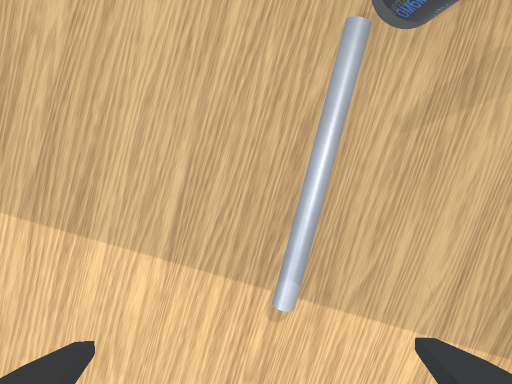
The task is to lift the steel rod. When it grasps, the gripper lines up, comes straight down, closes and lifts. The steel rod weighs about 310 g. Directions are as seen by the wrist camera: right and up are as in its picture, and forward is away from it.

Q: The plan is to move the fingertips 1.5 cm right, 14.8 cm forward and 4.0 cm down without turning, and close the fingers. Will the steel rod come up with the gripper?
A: No
